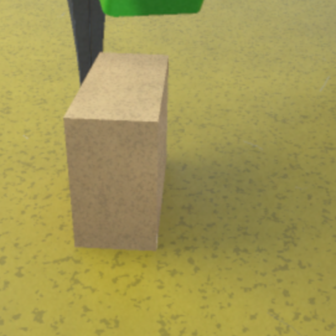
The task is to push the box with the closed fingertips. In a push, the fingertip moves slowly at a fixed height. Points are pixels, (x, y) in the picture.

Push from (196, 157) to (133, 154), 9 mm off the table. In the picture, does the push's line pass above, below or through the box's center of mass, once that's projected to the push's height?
Above it

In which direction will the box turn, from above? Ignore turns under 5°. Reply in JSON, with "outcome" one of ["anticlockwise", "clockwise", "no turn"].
{"outcome": "anticlockwise"}
